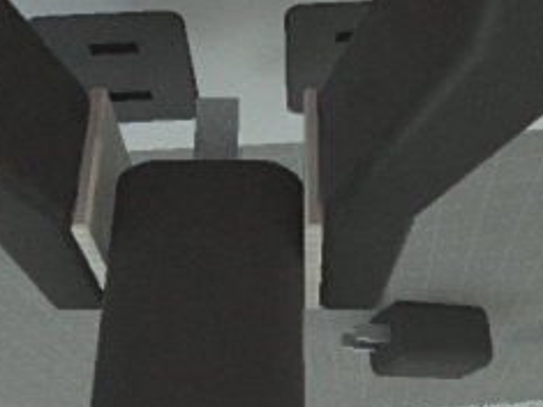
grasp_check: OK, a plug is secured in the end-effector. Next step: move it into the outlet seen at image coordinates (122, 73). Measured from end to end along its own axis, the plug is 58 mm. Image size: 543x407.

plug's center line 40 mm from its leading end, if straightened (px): (229, 370)
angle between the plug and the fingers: 90°
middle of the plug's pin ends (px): (222, 124)
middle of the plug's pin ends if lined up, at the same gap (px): (120, 127)
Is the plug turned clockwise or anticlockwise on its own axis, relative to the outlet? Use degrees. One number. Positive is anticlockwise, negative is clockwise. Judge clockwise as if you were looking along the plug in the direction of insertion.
0
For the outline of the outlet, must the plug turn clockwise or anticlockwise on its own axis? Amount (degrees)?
0°
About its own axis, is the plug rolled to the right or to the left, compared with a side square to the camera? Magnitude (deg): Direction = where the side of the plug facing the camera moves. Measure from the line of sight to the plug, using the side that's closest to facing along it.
left, 7°
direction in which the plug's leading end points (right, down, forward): [0.00, -0.90, 0.44]
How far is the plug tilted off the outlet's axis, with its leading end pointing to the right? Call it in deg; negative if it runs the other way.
4
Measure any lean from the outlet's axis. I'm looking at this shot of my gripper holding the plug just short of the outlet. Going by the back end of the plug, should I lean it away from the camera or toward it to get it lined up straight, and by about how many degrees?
Away from the camera, 3°
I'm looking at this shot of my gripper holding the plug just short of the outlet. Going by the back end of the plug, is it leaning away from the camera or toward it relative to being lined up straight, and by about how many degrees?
Toward the camera, 3°
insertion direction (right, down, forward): [-0.06, -0.92, 0.38]
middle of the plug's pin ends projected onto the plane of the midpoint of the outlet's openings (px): (220, 71)
